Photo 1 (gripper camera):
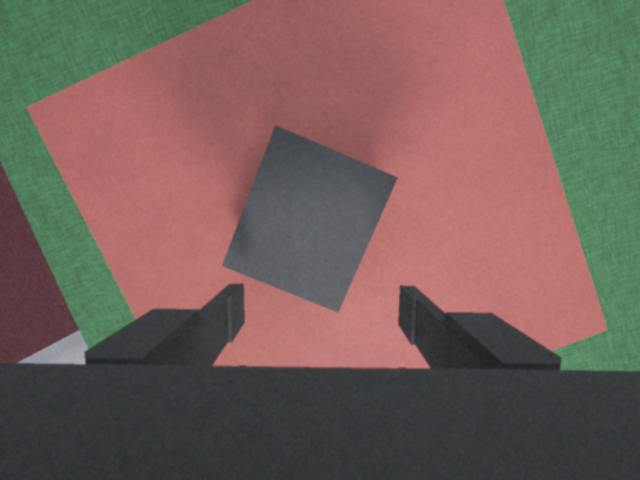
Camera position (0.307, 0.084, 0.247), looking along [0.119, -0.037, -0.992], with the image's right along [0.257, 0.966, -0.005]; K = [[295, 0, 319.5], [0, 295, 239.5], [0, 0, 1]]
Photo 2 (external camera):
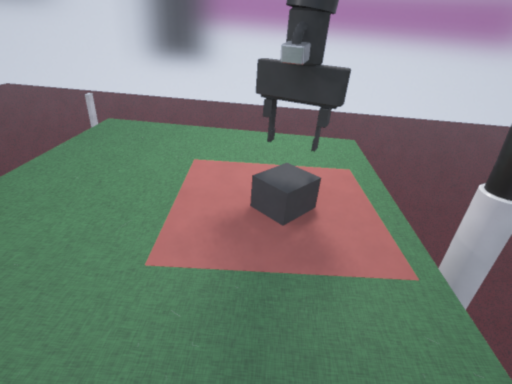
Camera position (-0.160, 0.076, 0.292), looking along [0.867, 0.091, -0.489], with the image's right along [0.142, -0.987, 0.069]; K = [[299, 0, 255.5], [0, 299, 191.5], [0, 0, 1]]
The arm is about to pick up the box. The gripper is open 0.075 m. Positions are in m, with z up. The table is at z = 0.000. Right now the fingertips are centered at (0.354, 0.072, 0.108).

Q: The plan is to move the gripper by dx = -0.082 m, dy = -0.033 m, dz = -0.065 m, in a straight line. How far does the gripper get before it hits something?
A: About 0.076 m
